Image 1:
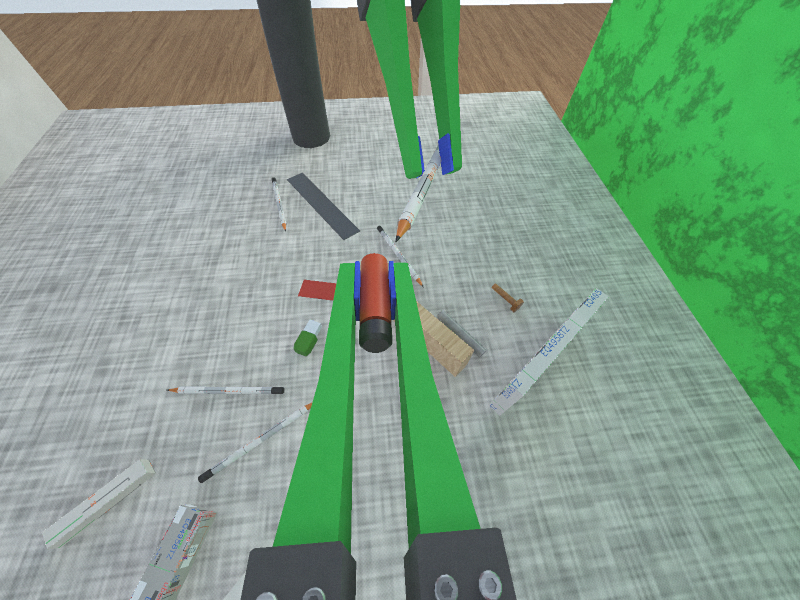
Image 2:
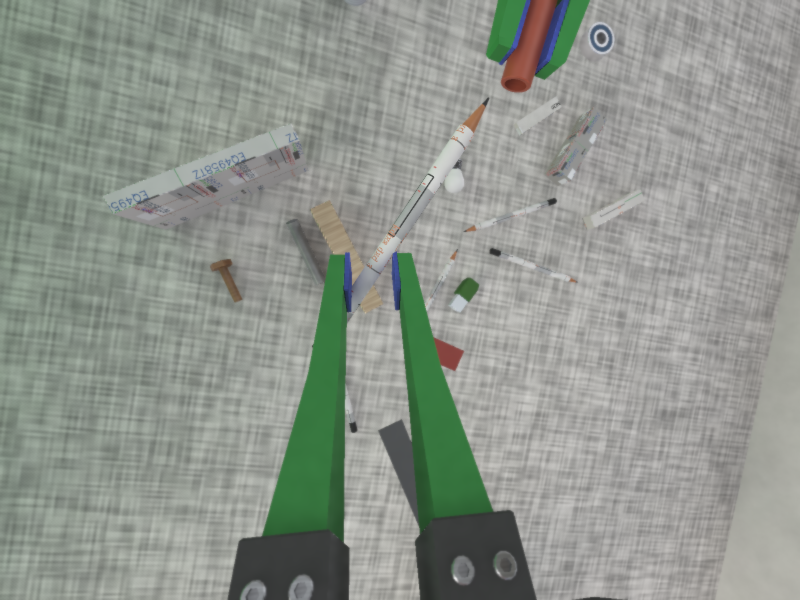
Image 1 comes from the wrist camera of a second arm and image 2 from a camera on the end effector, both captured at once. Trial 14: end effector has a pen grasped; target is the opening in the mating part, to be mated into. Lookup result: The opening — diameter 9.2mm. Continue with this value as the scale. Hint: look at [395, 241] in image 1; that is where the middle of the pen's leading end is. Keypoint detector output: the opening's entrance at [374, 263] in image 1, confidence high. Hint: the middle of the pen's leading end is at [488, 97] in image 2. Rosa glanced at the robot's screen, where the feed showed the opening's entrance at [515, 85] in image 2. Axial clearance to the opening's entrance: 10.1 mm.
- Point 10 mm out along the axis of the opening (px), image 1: [374, 250]
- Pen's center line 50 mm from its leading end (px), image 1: [419, 193]
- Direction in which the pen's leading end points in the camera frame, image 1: [-0.27, 0.70, -0.66]
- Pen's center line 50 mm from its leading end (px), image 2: [419, 201]
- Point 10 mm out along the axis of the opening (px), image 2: [507, 110]
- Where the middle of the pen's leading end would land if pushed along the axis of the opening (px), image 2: [496, 71]
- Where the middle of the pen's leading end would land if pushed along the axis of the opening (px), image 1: [397, 255]
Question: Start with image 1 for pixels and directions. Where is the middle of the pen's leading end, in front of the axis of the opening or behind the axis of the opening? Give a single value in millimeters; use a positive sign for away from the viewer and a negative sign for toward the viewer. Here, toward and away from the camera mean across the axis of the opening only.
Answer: -4.3
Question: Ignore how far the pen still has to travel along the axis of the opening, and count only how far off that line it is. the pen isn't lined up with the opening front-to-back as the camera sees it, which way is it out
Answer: forward, toward the camera
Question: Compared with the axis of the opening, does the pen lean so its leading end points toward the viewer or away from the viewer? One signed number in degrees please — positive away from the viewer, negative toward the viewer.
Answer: -1
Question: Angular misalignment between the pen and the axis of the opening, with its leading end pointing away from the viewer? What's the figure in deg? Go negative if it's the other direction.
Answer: -1
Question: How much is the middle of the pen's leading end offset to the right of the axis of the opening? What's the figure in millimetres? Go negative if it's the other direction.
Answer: 11.0
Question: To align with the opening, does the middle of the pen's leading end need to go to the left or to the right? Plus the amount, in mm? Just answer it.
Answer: Left, 11.0 mm
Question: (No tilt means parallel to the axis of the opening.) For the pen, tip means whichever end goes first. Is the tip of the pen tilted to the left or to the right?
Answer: The tip is tilted to the left.
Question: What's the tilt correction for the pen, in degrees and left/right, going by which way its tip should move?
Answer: 20° right
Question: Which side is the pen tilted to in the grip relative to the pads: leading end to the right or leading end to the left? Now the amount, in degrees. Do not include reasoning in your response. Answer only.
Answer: Left, 36°
